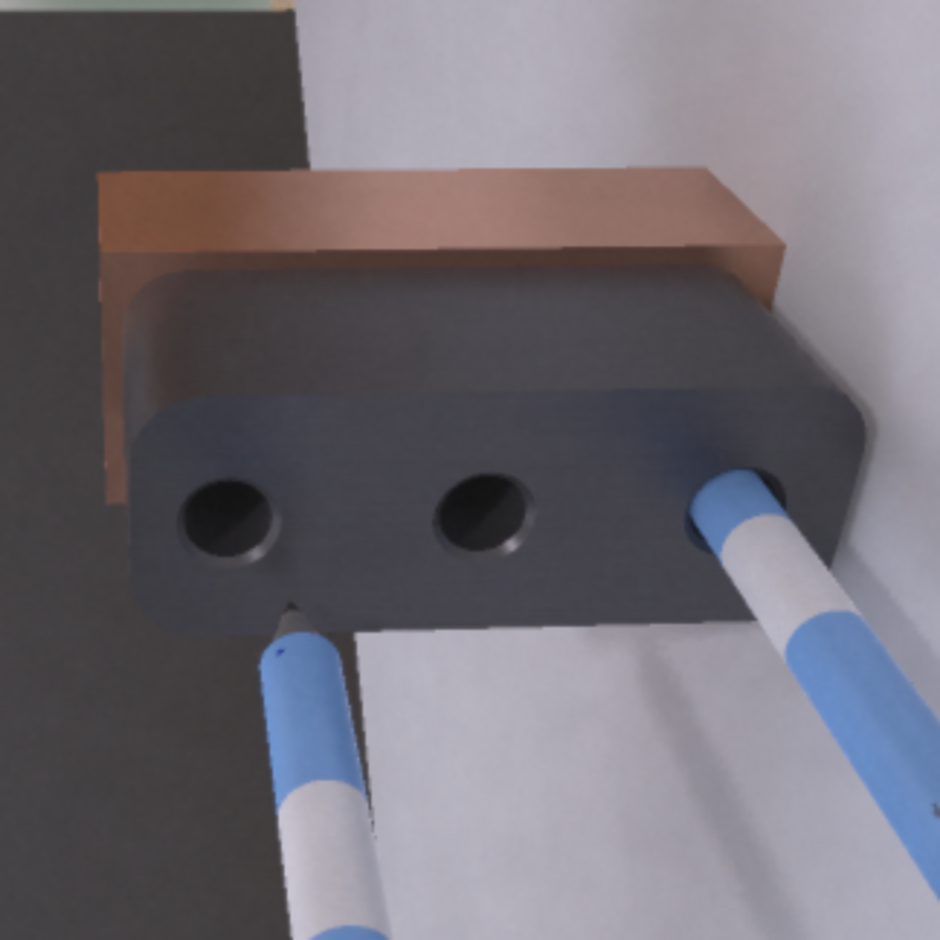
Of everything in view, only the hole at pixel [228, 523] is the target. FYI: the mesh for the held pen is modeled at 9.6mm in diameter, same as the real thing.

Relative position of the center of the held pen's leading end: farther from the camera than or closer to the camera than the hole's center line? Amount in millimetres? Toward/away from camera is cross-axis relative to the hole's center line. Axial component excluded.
11 mm farther
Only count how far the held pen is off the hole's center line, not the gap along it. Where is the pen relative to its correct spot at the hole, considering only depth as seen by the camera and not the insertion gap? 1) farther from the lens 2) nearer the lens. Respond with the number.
1
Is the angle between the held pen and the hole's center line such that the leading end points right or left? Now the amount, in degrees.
1 deg right
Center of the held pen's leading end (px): (290, 605)
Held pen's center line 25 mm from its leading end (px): (309, 727)
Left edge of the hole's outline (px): (184, 531)
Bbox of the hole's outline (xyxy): [184, 484, 272, 561]
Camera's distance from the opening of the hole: 19.4 cm
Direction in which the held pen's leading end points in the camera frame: [-0.04, -0.55, 0.83]
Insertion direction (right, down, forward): [-0.07, -0.55, 0.83]
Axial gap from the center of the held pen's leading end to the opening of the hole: 4 mm
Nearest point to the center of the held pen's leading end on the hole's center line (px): (231, 539)
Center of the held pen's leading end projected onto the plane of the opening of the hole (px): (287, 588)
